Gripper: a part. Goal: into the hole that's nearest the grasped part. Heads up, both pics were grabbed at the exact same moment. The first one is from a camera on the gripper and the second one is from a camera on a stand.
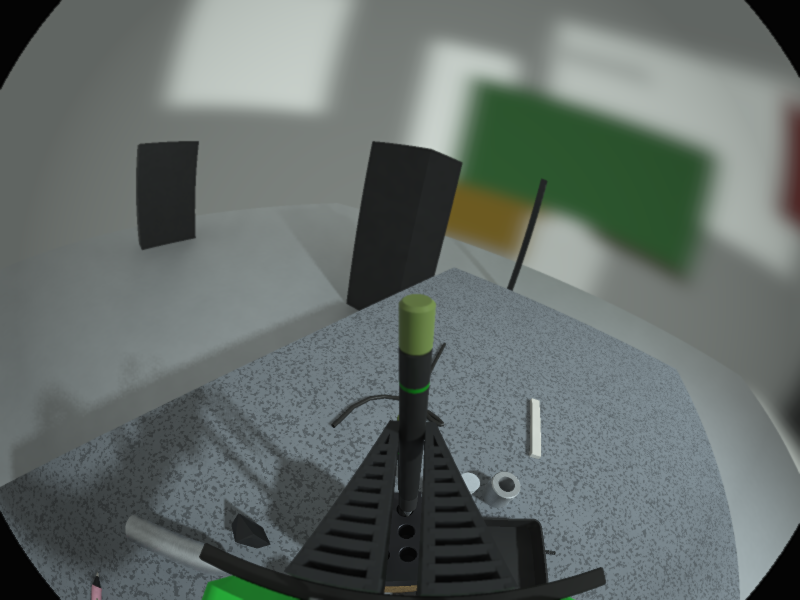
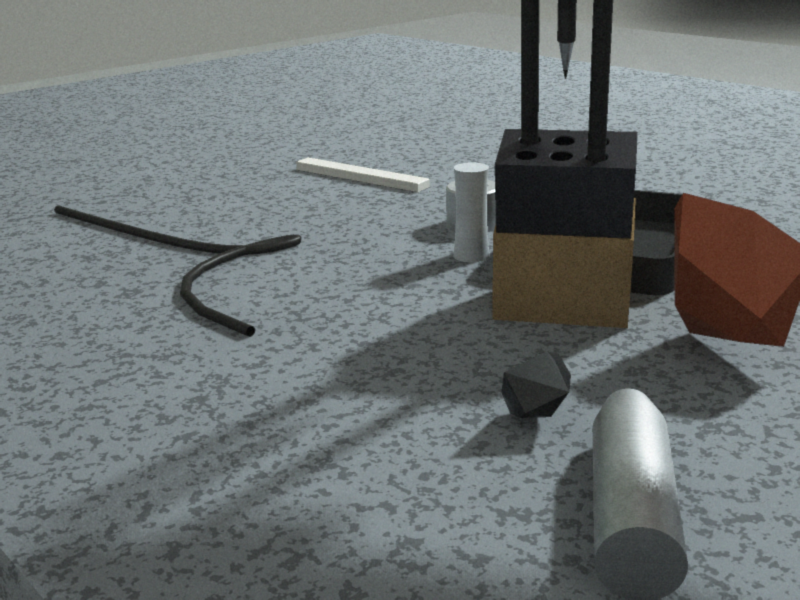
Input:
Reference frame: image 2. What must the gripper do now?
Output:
It's lined up and straight, so push it straight in.
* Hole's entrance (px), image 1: (406, 531)
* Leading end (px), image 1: (407, 516)
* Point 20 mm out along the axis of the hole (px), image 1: (406, 523)
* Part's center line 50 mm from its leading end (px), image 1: (409, 482)
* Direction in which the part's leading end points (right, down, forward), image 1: [-0.01, 0.89, 0.45]
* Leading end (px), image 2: (565, 78)
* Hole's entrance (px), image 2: (563, 140)
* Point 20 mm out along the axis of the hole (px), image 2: (564, 105)
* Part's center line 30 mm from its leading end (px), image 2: (566, 21)
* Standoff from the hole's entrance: 35.0 mm
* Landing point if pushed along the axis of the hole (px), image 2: (564, 140)
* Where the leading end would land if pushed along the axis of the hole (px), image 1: (406, 531)
